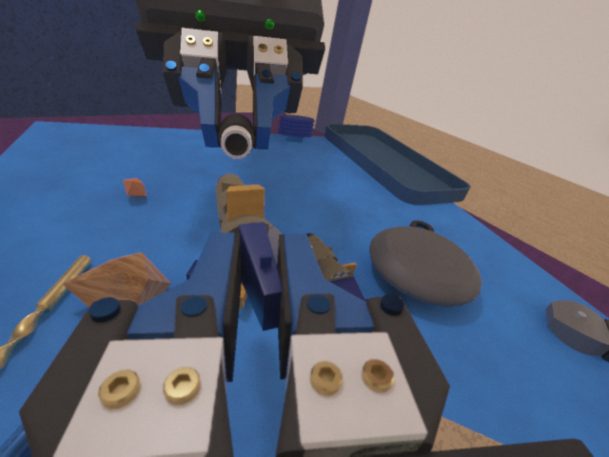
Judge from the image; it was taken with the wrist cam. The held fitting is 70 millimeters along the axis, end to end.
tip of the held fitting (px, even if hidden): (228, 183)
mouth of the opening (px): (236, 144)
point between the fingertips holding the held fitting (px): (259, 261)
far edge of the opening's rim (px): (235, 155)
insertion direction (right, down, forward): [-0.17, -0.55, 0.82]
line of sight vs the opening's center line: 18 degrees
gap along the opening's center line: 22.7 mm
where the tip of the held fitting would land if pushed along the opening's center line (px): (229, 163)
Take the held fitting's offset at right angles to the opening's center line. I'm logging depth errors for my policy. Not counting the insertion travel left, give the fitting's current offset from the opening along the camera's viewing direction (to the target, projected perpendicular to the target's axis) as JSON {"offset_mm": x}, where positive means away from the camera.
{"offset_mm": 9.3}
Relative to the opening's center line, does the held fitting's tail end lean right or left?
right
